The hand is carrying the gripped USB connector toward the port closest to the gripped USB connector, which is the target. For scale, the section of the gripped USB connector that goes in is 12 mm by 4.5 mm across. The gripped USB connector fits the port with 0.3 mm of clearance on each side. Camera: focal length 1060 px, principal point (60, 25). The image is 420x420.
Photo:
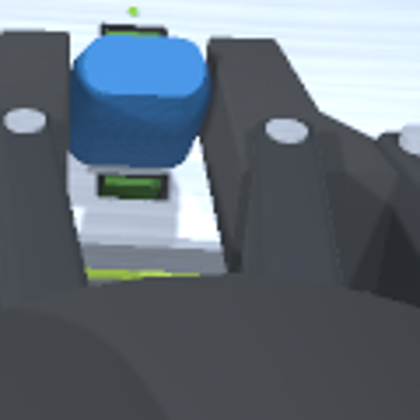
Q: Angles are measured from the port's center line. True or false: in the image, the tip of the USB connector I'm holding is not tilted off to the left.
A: True

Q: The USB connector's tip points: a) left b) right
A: b

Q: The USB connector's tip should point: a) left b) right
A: a

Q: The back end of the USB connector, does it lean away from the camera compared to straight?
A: No

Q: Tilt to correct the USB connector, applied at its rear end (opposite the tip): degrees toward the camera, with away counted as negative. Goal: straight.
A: -3°

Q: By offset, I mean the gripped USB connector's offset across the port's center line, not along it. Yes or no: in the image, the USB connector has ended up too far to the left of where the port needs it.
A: Yes

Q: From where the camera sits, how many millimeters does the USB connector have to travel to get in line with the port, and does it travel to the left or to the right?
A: 2.9 mm, to the right
